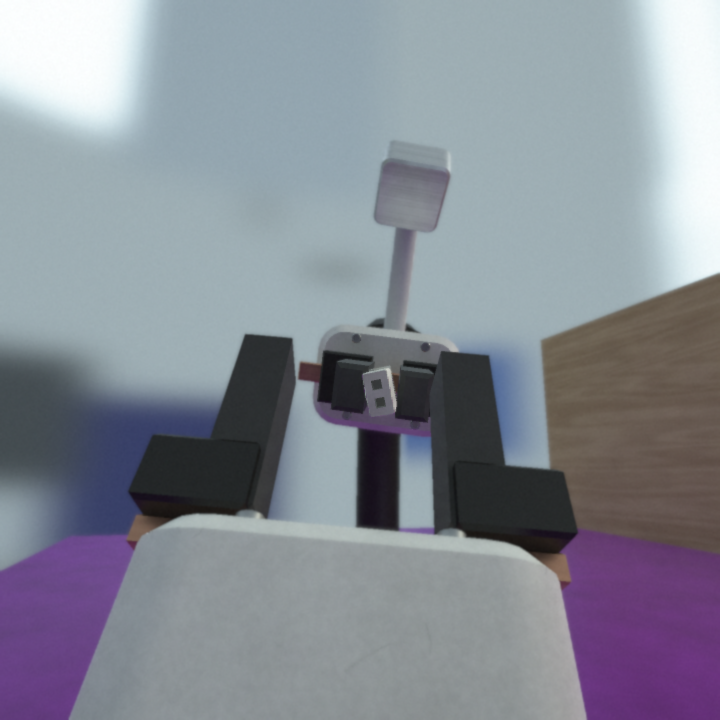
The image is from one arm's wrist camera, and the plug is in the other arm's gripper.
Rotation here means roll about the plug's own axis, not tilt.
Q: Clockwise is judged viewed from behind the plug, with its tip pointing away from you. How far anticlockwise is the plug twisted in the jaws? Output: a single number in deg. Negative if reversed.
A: -18

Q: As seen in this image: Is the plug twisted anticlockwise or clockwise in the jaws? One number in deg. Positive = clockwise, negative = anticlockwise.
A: -18

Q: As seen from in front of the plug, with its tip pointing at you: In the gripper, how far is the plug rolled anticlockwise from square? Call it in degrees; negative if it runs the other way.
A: +18

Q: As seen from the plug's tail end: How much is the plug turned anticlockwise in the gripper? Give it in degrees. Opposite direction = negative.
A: -18
